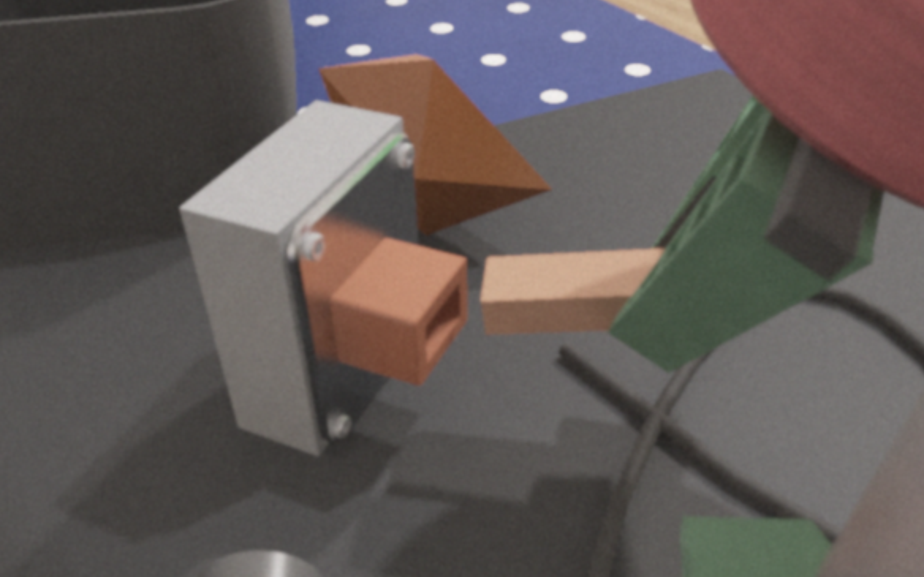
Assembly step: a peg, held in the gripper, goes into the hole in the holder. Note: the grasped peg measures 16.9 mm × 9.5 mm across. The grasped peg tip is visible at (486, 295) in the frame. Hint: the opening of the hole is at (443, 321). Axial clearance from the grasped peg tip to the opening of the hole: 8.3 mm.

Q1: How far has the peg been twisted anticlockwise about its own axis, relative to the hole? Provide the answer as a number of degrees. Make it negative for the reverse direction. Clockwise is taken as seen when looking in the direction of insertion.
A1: 0

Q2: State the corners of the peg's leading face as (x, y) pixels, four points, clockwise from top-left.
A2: (487, 257), (491, 290), (485, 334), (480, 301)

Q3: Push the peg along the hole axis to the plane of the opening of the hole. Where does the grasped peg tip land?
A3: (453, 286)

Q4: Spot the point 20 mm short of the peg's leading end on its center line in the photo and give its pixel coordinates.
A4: (574, 291)

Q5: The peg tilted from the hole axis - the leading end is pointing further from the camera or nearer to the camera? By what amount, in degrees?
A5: 10° nearer

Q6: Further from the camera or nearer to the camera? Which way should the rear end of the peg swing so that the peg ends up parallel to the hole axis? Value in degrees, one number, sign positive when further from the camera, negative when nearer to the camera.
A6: -10

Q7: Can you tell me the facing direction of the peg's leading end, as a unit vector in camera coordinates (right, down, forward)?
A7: [-0.98, 0.03, 0.19]
